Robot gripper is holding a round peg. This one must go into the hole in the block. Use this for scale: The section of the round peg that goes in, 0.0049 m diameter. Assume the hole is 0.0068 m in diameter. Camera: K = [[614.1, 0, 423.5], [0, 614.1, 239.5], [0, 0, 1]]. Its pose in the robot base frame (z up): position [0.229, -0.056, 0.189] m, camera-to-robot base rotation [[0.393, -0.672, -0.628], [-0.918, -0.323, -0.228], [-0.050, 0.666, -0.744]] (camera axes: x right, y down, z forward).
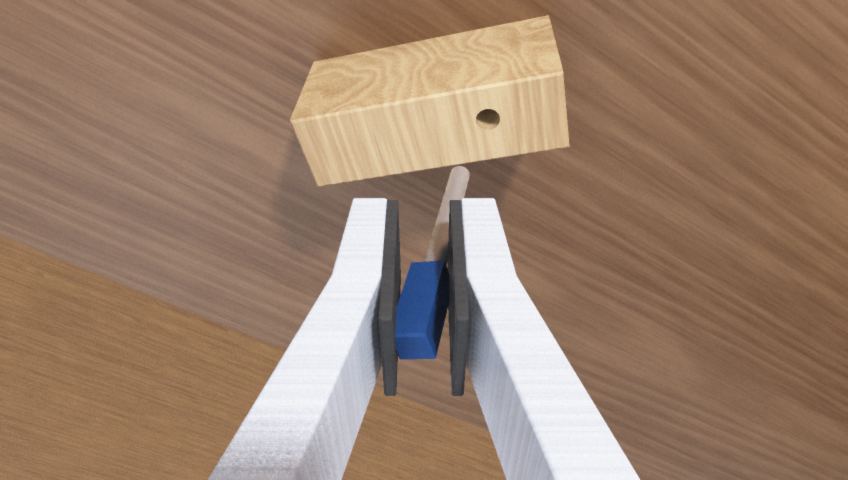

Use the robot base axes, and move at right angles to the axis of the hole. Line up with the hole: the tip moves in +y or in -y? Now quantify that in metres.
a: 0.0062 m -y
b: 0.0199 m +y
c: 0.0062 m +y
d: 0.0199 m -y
a
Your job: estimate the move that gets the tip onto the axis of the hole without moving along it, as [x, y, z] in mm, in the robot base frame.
[4.4, -6.2, 0.0]
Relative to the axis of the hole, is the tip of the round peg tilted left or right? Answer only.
Right
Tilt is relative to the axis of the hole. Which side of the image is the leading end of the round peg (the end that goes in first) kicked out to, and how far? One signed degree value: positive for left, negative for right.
-9°
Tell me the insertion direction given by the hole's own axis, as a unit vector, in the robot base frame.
[0.00, 0.00, -1.00]
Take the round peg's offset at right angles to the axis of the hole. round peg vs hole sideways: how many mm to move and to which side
7.6 mm, right
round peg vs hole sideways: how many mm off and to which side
7.6 mm, left
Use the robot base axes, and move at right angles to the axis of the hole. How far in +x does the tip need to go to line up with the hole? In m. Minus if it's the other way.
0.0044
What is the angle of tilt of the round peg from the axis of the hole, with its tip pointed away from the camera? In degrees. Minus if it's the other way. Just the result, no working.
1
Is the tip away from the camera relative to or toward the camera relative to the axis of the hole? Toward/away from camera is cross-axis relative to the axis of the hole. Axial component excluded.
Away
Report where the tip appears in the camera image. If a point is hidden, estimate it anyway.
(460, 172)
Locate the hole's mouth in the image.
(487, 119)
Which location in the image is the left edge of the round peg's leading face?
(453, 172)
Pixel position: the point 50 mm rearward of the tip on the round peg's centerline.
(419, 319)
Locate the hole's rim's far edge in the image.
(487, 130)
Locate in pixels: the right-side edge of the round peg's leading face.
(467, 173)
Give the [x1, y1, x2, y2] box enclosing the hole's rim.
[475, 108, 500, 130]
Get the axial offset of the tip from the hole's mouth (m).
0.0235 m
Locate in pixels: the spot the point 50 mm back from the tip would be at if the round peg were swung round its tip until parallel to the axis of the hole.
(459, 324)
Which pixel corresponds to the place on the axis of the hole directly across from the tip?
(490, 168)
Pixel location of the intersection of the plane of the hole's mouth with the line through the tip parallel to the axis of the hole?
(460, 123)
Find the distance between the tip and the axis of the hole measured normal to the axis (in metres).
0.0076 m
